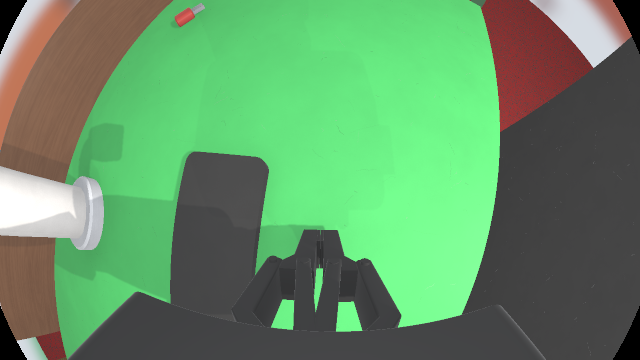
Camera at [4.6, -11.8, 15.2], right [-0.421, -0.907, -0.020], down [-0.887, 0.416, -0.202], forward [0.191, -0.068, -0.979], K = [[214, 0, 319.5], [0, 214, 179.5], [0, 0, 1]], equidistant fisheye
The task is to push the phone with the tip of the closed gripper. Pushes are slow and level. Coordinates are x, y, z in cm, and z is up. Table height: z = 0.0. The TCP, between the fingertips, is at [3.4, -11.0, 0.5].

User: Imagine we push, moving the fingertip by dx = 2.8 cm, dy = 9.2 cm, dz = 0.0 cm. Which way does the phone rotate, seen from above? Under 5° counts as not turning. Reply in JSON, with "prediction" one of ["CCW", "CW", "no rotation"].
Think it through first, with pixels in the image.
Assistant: The push goes from [320, 243] to [197, 253].
In the image, it goes mostly left.
The center of mass is at [210, 251].
The push's line passes through the center of mass.
Pushing left, through the center of mass, slides it with almost no turn.
Answer: {"prediction": "no rotation"}
